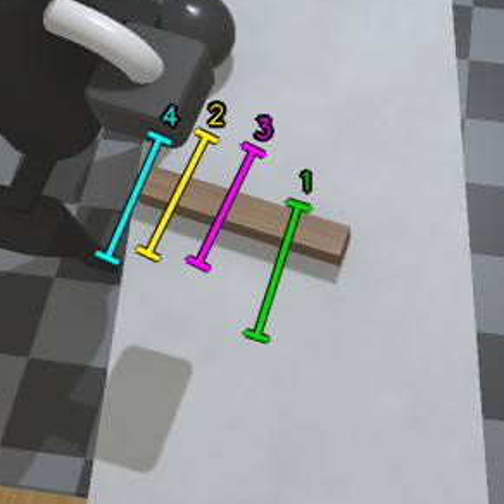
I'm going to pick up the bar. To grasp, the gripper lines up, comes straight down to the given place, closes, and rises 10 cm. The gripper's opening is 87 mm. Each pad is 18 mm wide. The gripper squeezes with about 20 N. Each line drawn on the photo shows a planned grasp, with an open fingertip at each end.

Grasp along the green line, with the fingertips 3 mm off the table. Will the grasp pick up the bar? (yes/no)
yes
